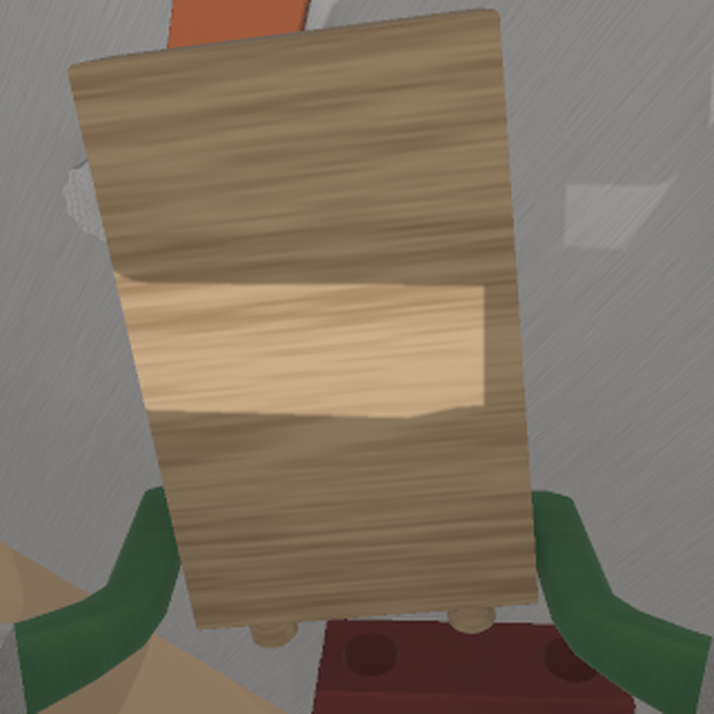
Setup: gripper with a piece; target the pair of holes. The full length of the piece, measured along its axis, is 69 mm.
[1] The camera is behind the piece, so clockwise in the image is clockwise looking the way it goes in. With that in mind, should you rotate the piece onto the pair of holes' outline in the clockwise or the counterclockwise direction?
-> Rotate it in the clockwise direction.
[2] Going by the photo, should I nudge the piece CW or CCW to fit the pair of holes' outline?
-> Nudge it 2.5° CW.
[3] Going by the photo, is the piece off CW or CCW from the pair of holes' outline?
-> It's off 2.5° CCW.
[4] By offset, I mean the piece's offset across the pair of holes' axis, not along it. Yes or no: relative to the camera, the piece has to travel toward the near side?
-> Yes
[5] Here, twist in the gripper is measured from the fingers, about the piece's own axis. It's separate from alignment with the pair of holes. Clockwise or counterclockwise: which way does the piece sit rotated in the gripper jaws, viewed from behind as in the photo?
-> Clockwise
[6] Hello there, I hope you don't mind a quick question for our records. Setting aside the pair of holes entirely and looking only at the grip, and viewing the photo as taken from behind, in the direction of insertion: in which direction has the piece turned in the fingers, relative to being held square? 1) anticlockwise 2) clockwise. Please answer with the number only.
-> 2
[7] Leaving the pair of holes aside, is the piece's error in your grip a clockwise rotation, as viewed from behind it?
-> Yes
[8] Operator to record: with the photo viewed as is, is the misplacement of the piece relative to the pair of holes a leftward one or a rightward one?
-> Leftward
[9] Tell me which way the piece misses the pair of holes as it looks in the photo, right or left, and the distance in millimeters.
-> Left, 11.5 millimeters
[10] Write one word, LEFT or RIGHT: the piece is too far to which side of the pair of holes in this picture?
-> LEFT
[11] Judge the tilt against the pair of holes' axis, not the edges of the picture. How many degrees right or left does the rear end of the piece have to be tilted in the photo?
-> 4.9° right.
